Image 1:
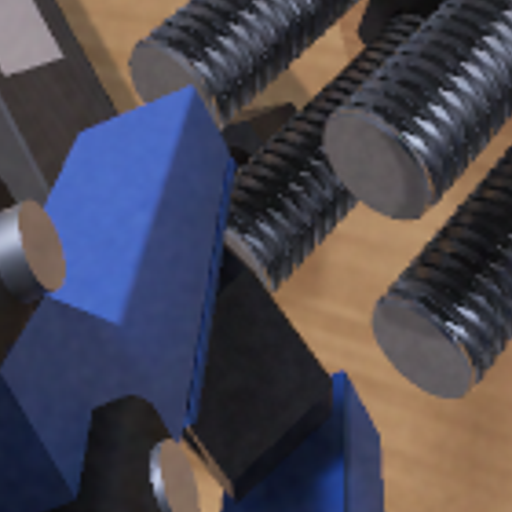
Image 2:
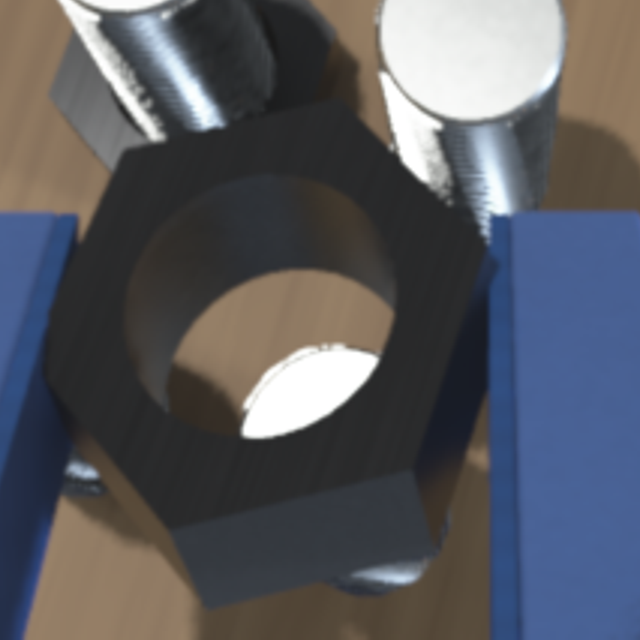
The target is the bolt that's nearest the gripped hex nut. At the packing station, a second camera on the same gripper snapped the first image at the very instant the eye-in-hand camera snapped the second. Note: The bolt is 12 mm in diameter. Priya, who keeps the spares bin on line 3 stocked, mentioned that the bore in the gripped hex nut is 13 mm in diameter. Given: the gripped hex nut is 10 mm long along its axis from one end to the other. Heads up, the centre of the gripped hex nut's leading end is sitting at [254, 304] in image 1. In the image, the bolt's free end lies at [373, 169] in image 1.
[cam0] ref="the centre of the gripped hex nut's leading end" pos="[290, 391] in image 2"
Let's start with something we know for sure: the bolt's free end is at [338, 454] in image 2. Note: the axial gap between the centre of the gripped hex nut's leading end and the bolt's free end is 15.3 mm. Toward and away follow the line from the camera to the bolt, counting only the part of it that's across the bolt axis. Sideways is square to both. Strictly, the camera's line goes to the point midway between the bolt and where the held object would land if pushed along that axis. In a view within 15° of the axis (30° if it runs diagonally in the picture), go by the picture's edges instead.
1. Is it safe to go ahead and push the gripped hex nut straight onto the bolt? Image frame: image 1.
No. Tilt the gripped hex nut's tail end 5 degrees to the right and 18 degrees nearer to the camera, pivoting on its leading end. Move the gripped hex nut 2.4 mm nearer to the camera. Then push it straight on.
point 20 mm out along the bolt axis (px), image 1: [221, 331]
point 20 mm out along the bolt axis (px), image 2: [316, 420]
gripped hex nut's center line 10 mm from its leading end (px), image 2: [260, 302]
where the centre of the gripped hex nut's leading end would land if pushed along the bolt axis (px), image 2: [309, 421]
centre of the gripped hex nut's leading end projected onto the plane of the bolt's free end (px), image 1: [367, 183]
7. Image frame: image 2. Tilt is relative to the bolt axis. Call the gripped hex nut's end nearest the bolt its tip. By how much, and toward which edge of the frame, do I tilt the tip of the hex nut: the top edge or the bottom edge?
18° toward the top edge
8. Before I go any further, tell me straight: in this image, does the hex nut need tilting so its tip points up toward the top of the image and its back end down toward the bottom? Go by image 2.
Yes
